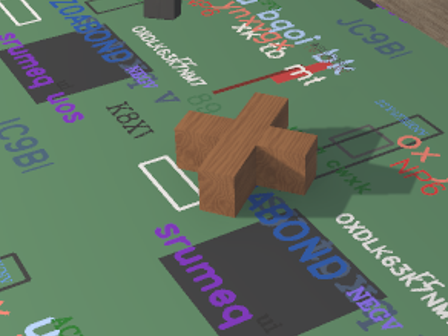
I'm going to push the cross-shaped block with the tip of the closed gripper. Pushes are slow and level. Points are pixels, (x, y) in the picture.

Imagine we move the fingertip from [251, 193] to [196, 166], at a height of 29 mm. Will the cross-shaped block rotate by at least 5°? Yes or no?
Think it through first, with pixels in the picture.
In the picture, it goes mostly left.
The center of mass is at [245, 152]. Projected to the push's height, it's at [245, 136].
The push's line passes below the center of mass.
Pushing left, below the center of mass, turns it clockwise.
Answer: Yes
